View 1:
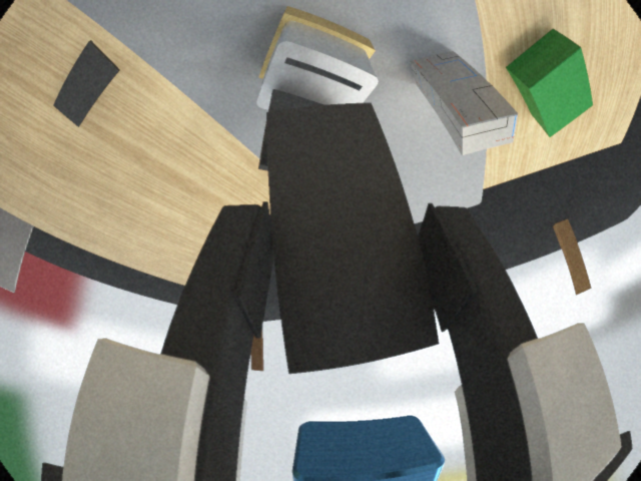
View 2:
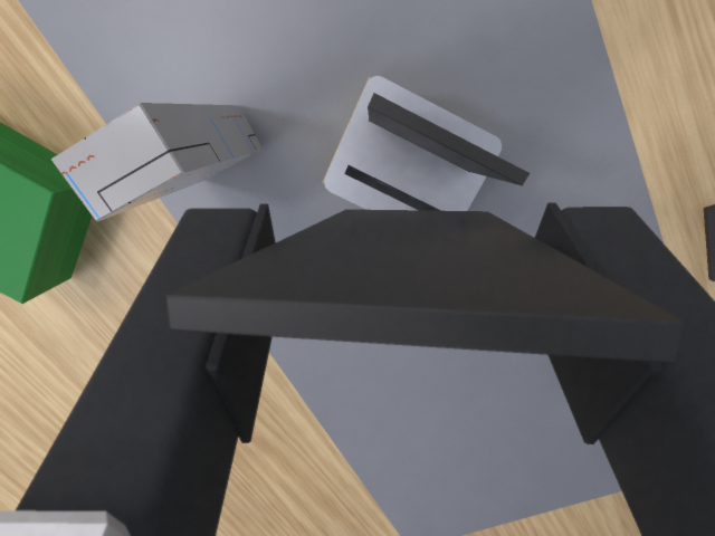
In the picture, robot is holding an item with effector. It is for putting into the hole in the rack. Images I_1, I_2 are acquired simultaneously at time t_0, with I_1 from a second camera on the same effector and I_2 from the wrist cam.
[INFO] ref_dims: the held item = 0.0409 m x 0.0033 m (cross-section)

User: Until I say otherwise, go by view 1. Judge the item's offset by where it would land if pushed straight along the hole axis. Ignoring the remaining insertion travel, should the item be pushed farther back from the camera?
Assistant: Yes.
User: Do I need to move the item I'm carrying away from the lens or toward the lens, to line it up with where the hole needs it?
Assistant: I need to move it away from the lens.
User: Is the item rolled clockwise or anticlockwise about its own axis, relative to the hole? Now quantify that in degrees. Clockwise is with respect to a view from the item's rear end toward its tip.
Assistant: 26° anticlockwise
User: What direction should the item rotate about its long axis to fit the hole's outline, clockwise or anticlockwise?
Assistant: Clockwise
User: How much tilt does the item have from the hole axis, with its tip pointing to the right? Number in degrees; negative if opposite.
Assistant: -7
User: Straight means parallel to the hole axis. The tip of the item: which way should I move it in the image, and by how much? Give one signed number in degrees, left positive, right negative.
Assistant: -7°
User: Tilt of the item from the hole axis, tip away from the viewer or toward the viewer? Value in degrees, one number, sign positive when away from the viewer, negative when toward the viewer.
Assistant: -4
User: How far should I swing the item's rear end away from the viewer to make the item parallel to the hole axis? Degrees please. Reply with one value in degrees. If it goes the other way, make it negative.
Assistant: -4
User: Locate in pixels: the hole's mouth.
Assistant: (325, 73)
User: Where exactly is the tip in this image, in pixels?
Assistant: (319, 108)
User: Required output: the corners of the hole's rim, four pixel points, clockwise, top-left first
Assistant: (286, 57), (362, 86), (359, 91), (284, 63)
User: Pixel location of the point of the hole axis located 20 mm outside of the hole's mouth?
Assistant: (326, 94)
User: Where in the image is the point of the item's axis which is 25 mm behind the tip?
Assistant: (330, 156)
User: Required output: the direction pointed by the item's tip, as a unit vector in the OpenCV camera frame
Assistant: [-0.14, -0.94, 0.31]
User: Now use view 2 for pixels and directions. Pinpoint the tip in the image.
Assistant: (414, 215)
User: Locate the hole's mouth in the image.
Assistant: (396, 193)
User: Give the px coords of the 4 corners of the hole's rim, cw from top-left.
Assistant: (348, 164), (447, 213), (442, 222), (344, 173)
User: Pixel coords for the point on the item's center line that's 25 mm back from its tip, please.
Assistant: (413, 226)
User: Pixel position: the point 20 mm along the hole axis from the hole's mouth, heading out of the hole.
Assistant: (400, 201)
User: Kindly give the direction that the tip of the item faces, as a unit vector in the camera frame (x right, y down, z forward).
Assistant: [0.15, -0.23, 0.96]
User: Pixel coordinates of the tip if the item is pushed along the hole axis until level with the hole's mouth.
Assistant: (405, 200)
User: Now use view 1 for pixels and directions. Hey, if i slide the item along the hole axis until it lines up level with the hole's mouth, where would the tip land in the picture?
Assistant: (318, 69)
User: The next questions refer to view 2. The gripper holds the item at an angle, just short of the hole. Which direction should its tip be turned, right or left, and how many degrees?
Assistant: Left, 7 degrees
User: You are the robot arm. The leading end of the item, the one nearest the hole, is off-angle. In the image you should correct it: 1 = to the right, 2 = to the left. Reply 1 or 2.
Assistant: 2
